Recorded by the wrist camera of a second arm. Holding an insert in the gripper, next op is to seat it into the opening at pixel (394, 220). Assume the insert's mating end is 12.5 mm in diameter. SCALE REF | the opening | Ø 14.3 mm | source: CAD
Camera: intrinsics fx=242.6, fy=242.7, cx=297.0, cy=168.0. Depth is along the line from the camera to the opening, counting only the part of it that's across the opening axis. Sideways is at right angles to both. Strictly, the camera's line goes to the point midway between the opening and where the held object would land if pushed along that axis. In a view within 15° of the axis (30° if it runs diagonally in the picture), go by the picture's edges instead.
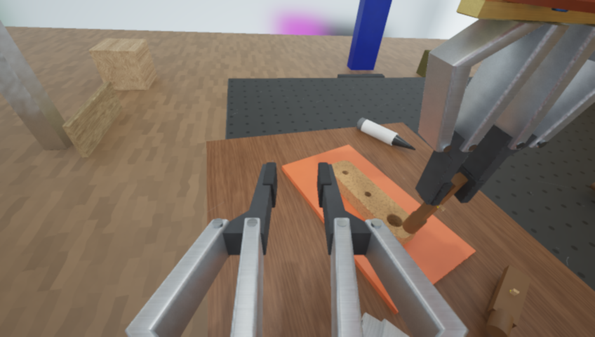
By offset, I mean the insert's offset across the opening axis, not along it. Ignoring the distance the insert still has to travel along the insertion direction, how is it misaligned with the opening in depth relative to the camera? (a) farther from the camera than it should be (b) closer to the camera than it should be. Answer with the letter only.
b
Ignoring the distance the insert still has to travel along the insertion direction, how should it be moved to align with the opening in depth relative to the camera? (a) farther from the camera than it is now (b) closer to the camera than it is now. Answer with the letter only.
a
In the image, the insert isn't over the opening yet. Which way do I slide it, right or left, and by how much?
Left, 12.6 mm
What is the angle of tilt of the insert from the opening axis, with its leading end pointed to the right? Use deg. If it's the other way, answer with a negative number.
-8.3
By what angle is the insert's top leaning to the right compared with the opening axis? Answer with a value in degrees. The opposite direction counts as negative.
8.3
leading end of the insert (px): [409, 227]
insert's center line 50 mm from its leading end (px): [445, 191]
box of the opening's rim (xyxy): [387, 214, 402, 226]
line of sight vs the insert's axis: 45.3 deg
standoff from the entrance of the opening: 12.7 mm
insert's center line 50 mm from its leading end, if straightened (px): [435, 185]
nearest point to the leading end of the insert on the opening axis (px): [399, 211]
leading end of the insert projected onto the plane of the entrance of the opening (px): [403, 236]
